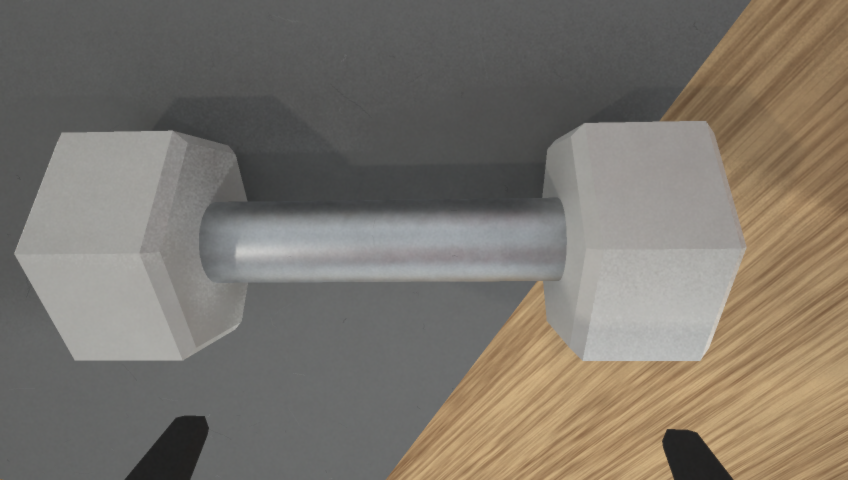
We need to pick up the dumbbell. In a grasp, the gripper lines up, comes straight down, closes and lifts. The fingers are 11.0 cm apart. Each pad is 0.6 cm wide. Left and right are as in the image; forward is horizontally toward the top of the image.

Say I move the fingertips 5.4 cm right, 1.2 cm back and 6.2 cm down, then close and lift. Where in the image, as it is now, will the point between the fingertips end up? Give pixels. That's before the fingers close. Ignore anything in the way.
(591, 302)

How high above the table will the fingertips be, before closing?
1.7 cm

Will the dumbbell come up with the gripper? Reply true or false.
false

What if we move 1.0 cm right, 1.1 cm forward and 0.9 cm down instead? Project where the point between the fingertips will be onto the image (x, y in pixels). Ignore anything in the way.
(473, 370)

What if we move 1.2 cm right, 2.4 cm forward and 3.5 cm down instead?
(480, 260)

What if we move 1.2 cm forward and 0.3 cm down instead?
(433, 387)

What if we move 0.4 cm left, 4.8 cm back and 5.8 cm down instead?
(424, 378)

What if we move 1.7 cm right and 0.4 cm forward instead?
(505, 420)

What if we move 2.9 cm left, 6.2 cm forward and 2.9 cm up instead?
(208, 316)
